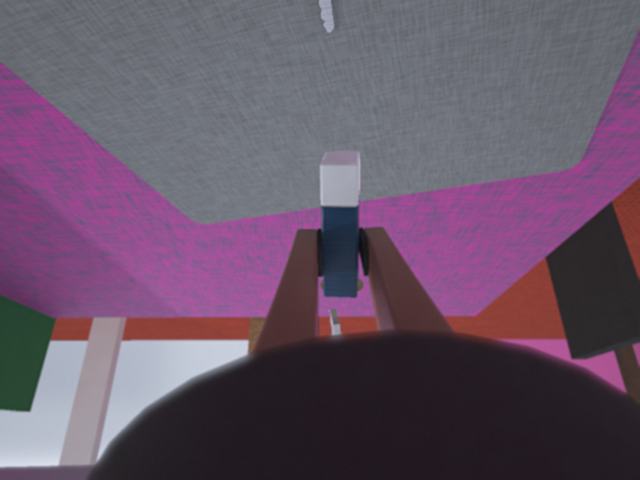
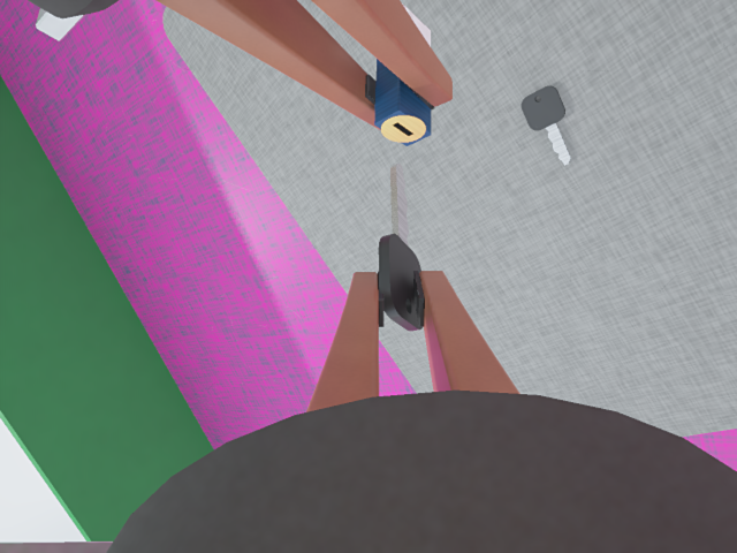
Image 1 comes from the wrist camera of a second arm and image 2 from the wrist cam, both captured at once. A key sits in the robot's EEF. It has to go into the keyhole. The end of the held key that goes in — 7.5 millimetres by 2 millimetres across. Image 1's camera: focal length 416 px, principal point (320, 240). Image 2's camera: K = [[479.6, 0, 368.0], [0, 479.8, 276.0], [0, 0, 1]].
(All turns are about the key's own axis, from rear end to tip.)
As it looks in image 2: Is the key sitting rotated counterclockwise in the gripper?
Yes
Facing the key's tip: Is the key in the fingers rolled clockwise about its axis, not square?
Yes
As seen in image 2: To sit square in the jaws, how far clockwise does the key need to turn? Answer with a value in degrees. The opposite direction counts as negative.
26
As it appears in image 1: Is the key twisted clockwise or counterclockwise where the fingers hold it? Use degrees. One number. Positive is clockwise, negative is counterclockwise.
26
